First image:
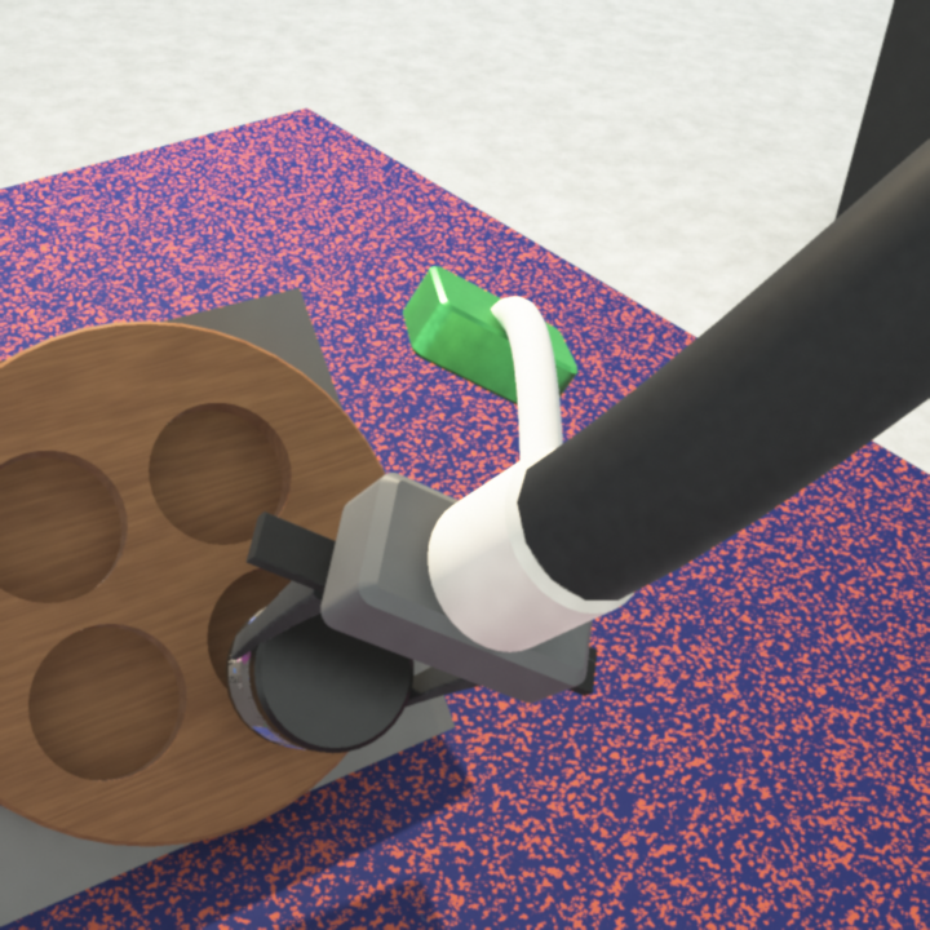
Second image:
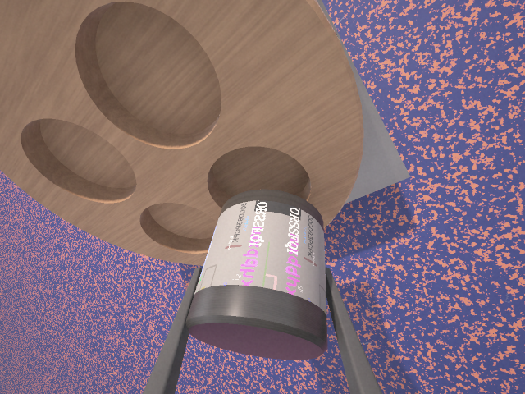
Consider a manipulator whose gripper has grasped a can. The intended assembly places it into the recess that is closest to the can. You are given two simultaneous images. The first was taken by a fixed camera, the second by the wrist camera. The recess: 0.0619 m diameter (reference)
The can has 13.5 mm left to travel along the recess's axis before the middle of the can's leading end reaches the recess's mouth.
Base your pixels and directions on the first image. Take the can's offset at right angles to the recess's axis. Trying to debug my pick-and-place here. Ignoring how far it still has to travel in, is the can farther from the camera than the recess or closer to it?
Farther

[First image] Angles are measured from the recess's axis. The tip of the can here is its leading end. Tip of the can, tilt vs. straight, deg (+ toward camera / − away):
-4°

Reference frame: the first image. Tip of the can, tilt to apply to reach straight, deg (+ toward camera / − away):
4°

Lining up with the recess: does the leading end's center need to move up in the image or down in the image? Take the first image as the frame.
up

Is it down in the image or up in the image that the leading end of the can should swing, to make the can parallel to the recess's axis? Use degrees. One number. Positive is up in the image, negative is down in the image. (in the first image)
-1
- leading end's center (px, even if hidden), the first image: [297, 672]
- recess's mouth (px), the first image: [279, 637]
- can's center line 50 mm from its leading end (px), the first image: [327, 669]
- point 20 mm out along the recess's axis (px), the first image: [293, 634]
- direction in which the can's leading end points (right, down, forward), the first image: [-0.35, 0.16, 0.92]
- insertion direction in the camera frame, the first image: [-0.41, 0.19, 0.89]
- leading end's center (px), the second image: [271, 222]
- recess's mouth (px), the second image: [258, 190]
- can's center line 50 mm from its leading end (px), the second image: [259, 309]
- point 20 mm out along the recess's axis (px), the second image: [255, 215]
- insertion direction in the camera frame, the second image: [0.08, -0.71, 0.70]
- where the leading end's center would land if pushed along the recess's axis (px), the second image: [272, 205]
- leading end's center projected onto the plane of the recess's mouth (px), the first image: [288, 673]

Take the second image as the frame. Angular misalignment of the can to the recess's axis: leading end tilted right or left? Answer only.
right

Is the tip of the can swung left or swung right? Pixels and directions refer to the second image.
It's swung right.

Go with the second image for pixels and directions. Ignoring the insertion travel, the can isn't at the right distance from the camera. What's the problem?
It's too far from the camera.

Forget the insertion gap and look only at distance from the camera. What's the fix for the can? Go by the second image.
Move it toward the camera.
